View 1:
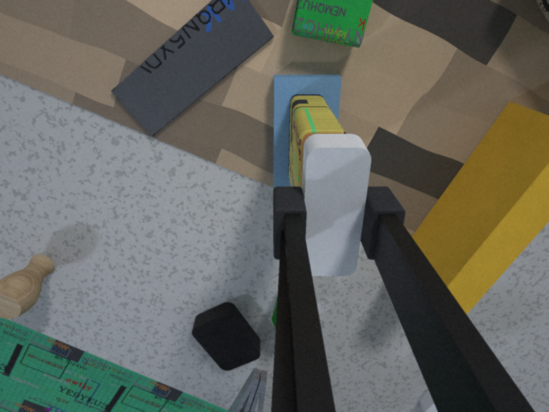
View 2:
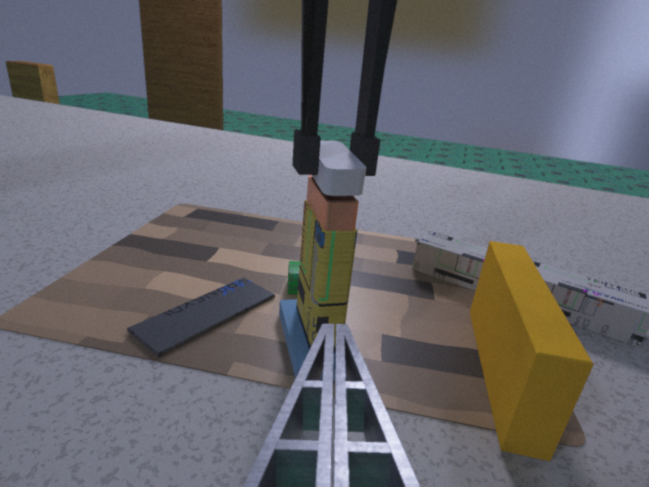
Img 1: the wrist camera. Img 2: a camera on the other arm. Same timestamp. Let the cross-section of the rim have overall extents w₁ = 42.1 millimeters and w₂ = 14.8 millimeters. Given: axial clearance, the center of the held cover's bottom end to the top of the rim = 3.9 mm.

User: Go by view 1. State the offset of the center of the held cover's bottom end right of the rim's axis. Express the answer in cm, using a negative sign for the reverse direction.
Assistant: +0.15
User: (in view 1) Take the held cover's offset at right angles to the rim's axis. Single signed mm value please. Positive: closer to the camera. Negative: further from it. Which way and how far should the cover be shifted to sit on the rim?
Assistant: -2.8
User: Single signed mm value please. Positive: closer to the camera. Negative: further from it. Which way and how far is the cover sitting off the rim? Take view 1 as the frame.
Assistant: 2.8
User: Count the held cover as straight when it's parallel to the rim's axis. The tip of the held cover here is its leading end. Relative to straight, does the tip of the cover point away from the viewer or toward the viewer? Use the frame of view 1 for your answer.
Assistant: toward
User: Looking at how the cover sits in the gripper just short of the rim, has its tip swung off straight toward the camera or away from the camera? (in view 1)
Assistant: Its tip has swung 2.7° toward the camera.
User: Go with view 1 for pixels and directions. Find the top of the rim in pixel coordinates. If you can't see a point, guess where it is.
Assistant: (325, 202)
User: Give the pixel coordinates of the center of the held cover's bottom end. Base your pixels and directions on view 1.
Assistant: (328, 199)
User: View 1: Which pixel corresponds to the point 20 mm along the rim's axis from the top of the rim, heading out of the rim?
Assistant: (333, 231)
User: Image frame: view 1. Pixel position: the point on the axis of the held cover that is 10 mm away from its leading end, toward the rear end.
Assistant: (332, 214)
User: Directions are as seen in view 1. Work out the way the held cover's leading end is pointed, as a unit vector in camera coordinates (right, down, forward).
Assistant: [0.01, -0.49, 0.87]
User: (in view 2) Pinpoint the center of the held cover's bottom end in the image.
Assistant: (331, 178)
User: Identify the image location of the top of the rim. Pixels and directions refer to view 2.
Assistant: (331, 187)
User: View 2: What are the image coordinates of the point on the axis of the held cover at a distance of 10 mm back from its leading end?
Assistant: (333, 157)
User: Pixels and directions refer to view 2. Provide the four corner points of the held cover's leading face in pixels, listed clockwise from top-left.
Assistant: (303, 163), (337, 163), (364, 196), (324, 196)
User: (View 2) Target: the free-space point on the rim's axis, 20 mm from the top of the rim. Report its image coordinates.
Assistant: (335, 145)
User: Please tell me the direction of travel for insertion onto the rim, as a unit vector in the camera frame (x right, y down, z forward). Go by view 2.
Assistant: [-0.09, 0.91, 0.42]
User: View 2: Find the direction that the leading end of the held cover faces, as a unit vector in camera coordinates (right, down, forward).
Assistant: [-0.09, 0.88, 0.46]
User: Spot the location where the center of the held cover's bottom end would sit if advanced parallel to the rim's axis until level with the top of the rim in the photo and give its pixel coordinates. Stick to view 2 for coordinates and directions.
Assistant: (331, 185)
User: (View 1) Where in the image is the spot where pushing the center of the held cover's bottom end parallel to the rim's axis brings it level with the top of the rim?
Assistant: (327, 194)
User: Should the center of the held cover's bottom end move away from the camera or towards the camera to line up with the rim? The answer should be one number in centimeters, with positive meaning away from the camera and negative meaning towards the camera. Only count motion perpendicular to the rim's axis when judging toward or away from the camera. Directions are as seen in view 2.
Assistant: -0.32
